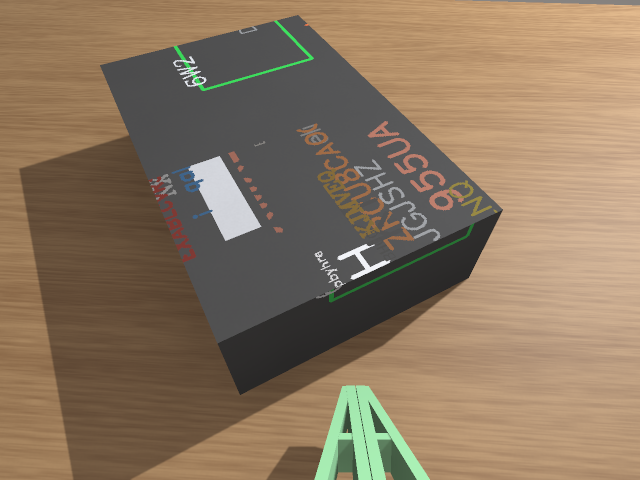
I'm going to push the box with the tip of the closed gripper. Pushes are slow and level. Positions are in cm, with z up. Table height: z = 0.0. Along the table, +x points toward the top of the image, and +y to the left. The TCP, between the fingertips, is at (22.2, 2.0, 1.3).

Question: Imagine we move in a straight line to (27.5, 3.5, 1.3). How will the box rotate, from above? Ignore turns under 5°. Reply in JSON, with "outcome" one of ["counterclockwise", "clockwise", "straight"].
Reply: {"outcome": "straight"}
